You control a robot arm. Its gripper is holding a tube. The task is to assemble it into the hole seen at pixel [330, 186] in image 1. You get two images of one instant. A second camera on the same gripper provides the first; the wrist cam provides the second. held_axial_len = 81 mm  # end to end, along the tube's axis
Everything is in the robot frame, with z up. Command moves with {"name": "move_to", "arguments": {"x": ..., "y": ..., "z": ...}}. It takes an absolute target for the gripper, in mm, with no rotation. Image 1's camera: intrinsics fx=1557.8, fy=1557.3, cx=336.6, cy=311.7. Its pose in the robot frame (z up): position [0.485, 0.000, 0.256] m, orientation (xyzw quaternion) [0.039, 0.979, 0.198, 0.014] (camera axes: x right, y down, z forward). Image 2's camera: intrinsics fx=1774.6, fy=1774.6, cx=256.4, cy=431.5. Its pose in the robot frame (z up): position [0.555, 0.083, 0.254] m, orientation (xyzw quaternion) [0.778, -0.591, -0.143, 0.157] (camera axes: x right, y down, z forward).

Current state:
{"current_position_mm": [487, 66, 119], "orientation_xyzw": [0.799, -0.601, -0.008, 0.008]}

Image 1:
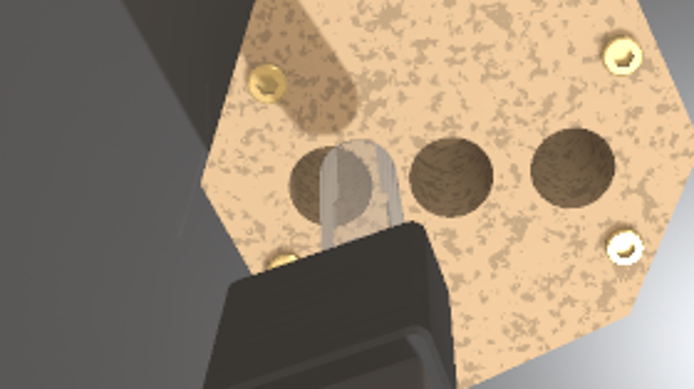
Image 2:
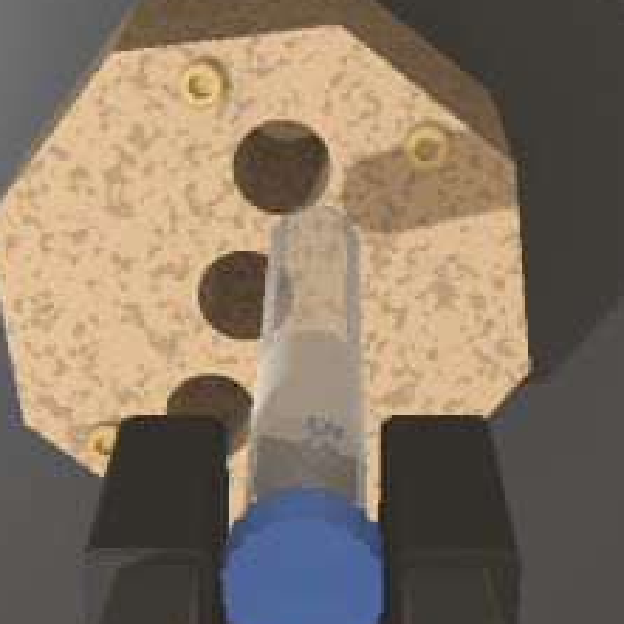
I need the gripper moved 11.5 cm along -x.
{"name": "move_to", "arguments": {"x": 372, "y": 66, "z": 119}}

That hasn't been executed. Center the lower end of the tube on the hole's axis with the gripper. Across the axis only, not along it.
{"name": "move_to", "arguments": {"x": 491, "y": 72, "z": 119}}

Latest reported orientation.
[0.799, -0.601, -0.008, 0.008]
